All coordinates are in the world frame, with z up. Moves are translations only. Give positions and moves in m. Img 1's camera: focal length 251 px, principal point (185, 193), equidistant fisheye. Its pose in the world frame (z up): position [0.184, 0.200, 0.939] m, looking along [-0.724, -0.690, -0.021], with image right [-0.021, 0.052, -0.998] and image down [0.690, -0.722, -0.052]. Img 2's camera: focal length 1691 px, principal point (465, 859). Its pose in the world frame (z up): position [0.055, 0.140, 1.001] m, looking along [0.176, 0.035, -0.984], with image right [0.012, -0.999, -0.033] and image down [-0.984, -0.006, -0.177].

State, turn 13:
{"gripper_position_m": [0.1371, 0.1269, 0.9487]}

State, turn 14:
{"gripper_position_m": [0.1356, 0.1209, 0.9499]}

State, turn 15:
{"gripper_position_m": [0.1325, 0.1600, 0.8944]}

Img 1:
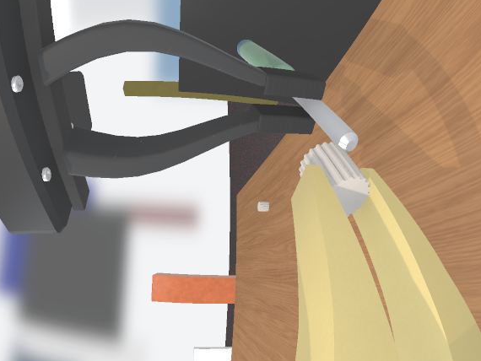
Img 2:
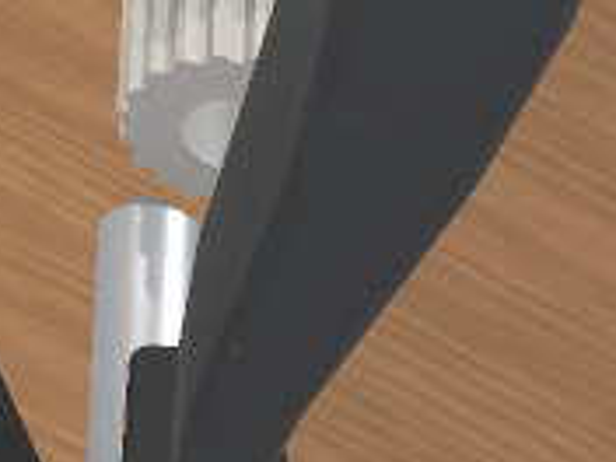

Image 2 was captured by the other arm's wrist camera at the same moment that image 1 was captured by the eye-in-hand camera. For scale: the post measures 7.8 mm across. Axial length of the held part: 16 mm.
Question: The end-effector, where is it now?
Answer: [0.1325, 0.1600, 0.8944]
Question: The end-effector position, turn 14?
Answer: [0.1356, 0.1209, 0.9499]
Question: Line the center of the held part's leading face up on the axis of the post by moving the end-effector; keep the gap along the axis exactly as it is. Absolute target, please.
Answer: [0.1321, 0.1678, 0.8860]
